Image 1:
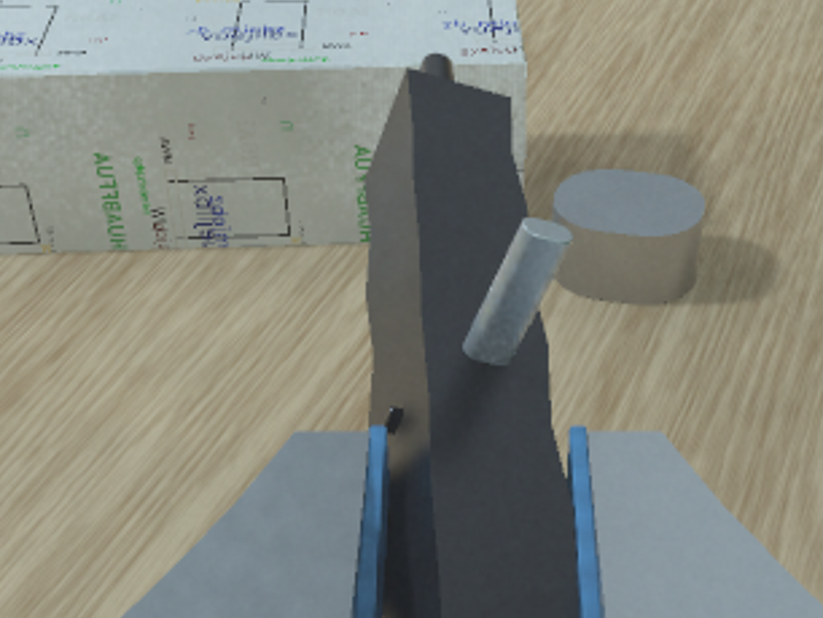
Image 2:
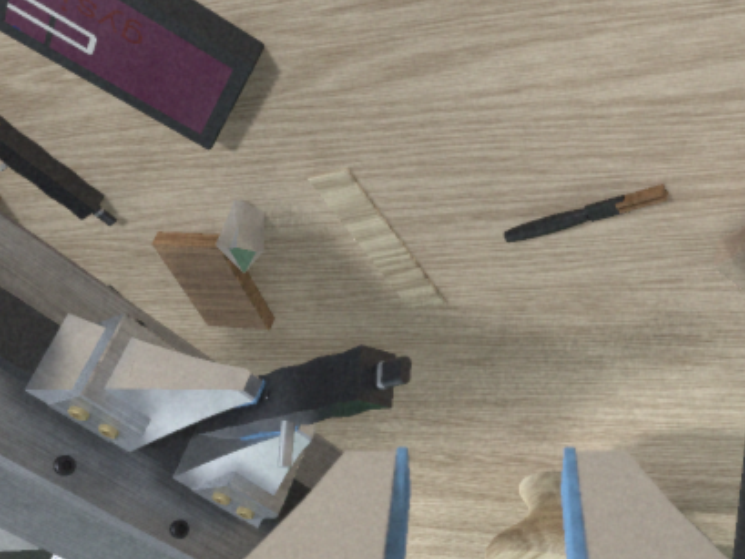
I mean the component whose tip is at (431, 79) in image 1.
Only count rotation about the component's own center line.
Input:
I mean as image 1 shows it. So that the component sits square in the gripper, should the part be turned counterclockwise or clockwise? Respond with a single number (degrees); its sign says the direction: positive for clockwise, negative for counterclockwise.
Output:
-20
